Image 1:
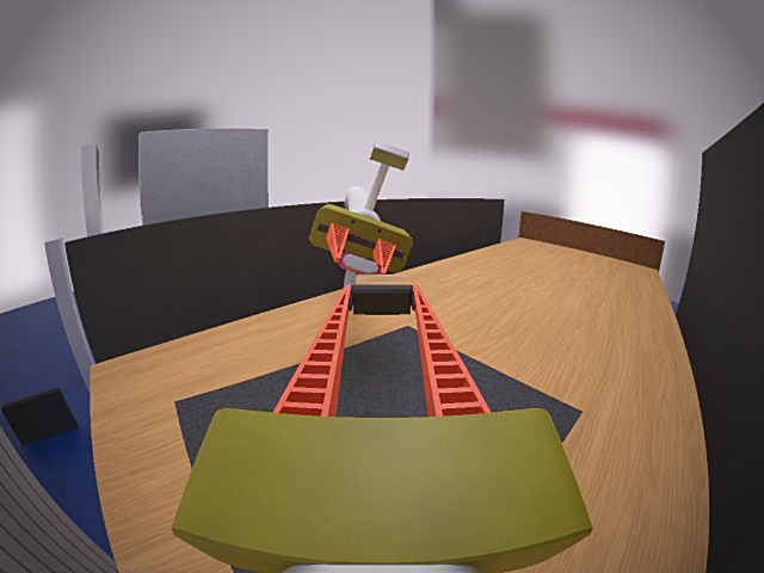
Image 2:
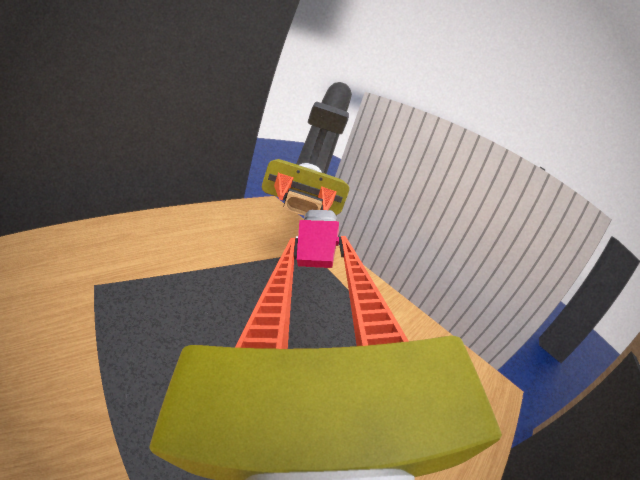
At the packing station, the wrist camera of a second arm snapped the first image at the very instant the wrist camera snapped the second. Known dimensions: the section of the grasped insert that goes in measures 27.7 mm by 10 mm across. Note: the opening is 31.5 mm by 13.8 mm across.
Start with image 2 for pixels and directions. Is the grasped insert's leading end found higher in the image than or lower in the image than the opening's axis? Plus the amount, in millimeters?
Lower, 1 mm

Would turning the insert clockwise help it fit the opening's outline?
Yes.

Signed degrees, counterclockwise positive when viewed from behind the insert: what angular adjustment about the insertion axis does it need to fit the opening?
-20

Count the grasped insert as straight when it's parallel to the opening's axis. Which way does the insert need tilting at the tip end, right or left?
Left

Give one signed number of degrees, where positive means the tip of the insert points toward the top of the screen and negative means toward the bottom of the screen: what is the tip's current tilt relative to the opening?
31
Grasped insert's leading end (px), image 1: (360, 263)
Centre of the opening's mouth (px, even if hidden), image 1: (382, 284)
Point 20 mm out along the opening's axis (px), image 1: (382, 271)
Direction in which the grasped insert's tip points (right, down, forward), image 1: [0.06, -0.03, -1.00]
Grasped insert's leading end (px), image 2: (320, 213)
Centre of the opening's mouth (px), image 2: (302, 206)
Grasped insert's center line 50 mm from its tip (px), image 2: (315, 259)
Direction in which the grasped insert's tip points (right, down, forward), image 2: [0.09, -0.77, 0.63]
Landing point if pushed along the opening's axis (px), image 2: (319, 207)
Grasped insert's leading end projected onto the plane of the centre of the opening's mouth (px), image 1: (358, 279)

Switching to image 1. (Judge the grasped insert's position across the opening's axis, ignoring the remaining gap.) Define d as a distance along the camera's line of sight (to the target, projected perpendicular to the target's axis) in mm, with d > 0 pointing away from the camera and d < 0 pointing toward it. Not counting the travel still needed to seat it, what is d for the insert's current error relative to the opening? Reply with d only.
-3
